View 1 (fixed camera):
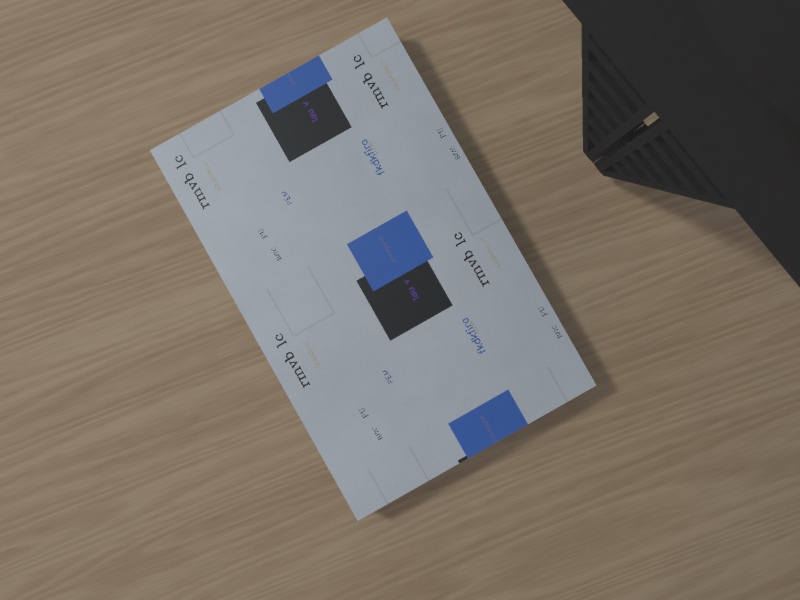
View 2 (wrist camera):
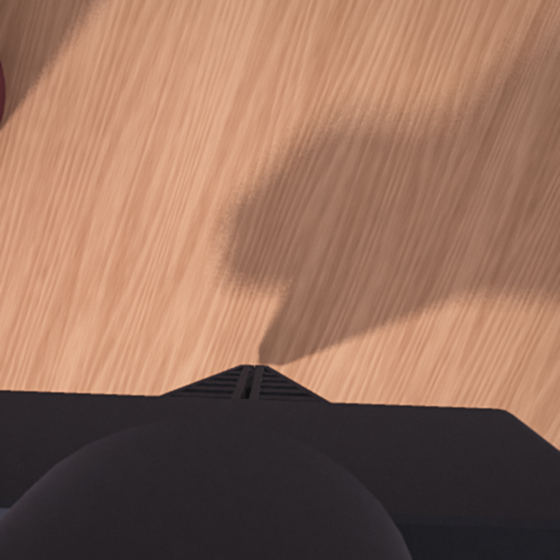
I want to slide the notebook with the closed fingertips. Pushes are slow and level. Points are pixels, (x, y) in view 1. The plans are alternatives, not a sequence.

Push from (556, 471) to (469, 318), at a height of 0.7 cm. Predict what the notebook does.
It slides, and turns counterclockwise by about 10° (seen from above).

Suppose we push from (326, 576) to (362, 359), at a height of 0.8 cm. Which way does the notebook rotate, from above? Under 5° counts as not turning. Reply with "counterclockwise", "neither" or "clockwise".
counterclockwise

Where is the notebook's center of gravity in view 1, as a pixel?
(373, 268)

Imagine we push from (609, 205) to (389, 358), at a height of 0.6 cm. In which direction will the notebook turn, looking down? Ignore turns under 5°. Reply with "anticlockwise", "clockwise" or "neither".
clockwise

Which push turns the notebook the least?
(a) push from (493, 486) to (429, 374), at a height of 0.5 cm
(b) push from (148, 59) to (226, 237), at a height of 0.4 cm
(a)
